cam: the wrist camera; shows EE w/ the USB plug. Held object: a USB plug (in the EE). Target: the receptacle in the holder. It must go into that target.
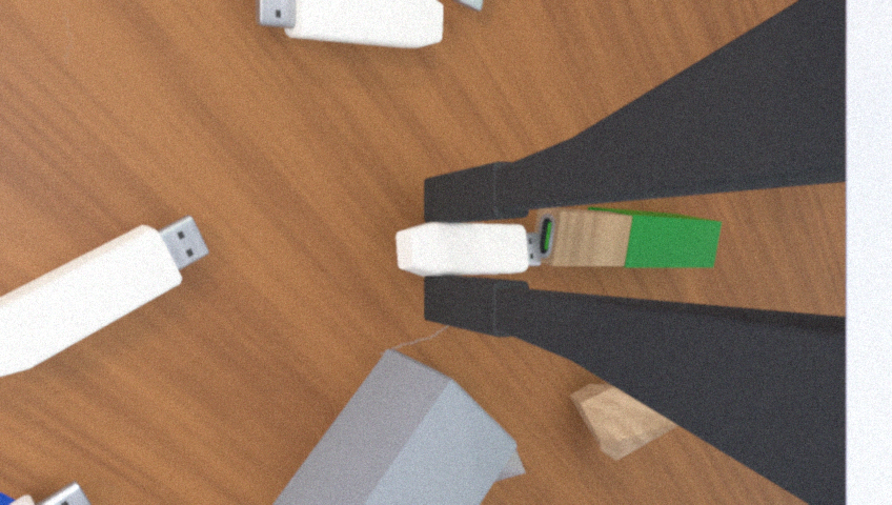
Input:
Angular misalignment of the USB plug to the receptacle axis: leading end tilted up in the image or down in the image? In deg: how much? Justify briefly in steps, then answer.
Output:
Leading end at (536, 249)
30 mm back along its center line: (441, 249)
If it were straight, that would be at (442, 247)
The difference has a component of 2.1 px down in the image
At about 4.57 px/mm, that's 2.1 / 4.57 = 0.5 mm
Its back end leans asin(0.5 / 30) = 1° that way, so its leading end points up in the image
Final answer: 1° up
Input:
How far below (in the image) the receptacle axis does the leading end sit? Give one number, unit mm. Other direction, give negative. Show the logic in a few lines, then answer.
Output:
Leading end at (536, 249), receptacle at (545, 235)
Gap along the axis ≈ 0.9 mm
Pushed straight in, it lands at (539, 249)
Its miss has a component of 13.7 px down in the image
Scale that way ≈ 4.1 px/mm
Offset = 13.7 / 4.1 = 3.3 mm
Final answer: 3.3
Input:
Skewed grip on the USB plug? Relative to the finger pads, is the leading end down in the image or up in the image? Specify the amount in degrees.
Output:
0°
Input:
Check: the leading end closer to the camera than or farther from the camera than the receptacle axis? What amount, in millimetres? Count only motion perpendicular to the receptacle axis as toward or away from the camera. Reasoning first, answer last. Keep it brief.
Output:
Leading end at (536, 249), receptacle at (545, 235)
Gap along the axis ≈ 0.9 mm
Pushed straight in, it lands at (539, 249)
Its miss has a component of 5.7 px farther from the camera
Scale that way ≈ 3.03 px/mm
Offset = 5.7 / 3.03 = 1.9 mm
Final answer: 1.9 mm farther
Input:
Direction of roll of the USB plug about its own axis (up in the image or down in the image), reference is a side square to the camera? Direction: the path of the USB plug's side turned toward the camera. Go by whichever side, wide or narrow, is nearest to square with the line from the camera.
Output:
Up
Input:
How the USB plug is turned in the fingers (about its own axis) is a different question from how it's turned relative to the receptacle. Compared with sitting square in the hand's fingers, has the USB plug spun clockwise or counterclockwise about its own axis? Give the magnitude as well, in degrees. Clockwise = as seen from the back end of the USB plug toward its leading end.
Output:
7° counterclockwise
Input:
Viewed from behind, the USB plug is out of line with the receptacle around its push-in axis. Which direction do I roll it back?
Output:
Clockwise
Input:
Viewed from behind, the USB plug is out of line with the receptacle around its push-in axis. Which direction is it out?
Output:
Counterclockwise
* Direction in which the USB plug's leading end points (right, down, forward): [0.77, 0.00, 0.64]
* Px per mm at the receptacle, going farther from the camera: 3.1
